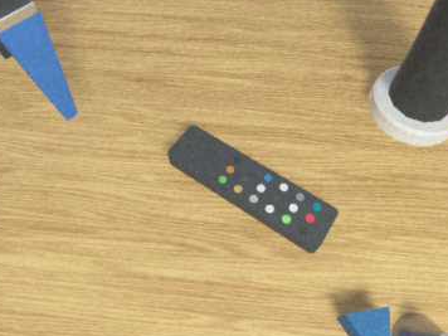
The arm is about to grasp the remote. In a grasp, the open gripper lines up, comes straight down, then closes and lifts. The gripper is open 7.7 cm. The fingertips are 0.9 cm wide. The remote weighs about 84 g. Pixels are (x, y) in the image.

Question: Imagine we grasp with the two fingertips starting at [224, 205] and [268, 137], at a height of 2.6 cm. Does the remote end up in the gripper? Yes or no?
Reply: No
